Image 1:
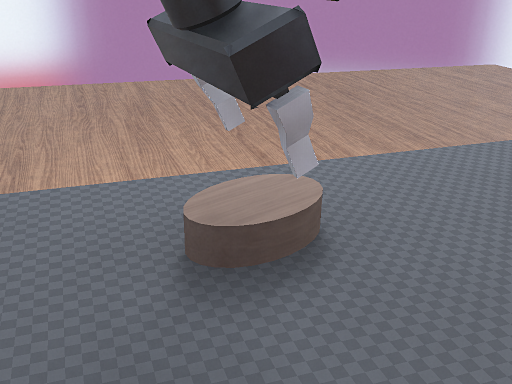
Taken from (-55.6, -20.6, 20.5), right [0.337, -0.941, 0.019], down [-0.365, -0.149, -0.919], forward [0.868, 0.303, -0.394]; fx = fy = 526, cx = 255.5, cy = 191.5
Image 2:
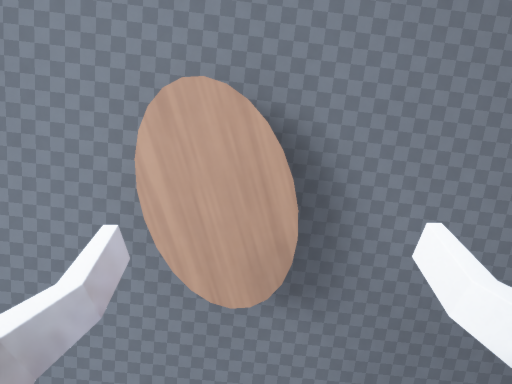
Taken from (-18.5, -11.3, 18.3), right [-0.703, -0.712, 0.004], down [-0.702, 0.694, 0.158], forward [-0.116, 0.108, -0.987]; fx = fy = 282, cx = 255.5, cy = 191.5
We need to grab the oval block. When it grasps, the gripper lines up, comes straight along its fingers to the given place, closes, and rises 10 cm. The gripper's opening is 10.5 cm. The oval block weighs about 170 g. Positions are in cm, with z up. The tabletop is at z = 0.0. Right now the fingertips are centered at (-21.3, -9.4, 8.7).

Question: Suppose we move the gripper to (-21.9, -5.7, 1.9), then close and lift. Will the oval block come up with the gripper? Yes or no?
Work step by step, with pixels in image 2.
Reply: Open fingertips: (142, 253) and (314, 252)
Their height above the table: 1.9 cm
Way in: clear.
The fingers overlap it by 2.1 cm from their tips.
Width at the pads: 7.4 cm
Once gripped, the pads press on it about 20° from head-on.
Weight: about 170 g
Center of mass: (221, 194)
The pads can hold that.
Answer: Yes

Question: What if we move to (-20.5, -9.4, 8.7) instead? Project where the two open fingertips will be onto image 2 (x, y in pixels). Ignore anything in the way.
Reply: (106, 226) and (403, 224)

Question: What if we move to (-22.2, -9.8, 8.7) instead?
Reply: (151, 252) and (443, 250)

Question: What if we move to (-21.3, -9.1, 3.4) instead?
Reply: (164, 214) and (358, 213)

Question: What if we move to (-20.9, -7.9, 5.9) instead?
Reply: (123, 238) and (353, 236)
